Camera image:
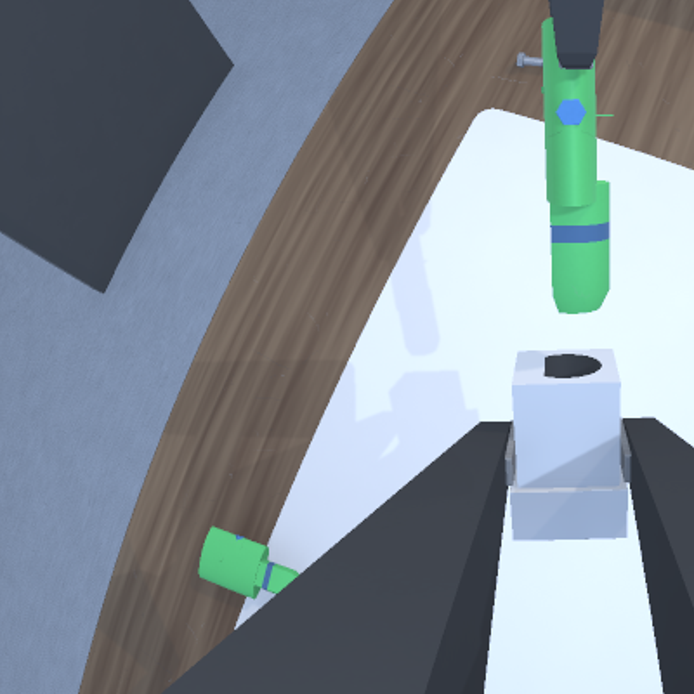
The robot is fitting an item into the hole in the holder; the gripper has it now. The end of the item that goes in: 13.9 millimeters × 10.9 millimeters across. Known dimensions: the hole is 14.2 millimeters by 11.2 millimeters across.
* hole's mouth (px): (565, 365)
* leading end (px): (573, 306)
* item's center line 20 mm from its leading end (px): (571, 202)
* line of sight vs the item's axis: 75°
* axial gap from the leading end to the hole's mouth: 11.8 mm
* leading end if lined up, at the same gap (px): (564, 307)
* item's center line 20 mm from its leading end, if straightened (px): (571, 202)
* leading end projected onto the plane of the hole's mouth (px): (575, 365)

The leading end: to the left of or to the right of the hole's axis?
right

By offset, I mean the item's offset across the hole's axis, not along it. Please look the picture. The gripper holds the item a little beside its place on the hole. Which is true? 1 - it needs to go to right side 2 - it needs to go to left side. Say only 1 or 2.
2

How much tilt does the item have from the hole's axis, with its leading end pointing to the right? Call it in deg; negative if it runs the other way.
0
